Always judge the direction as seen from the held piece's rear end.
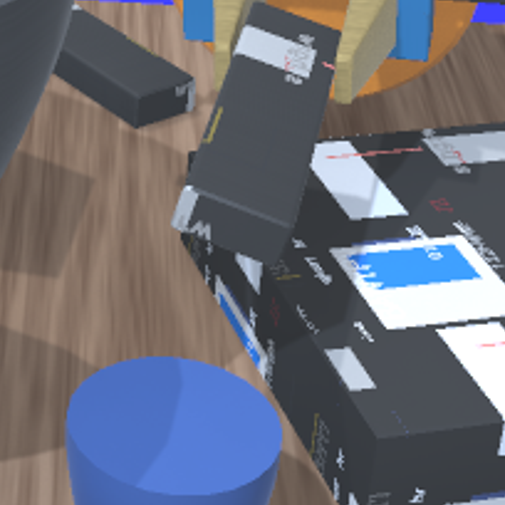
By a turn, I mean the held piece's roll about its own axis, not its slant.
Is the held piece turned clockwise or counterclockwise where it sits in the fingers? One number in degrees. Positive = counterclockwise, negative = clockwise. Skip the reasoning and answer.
18
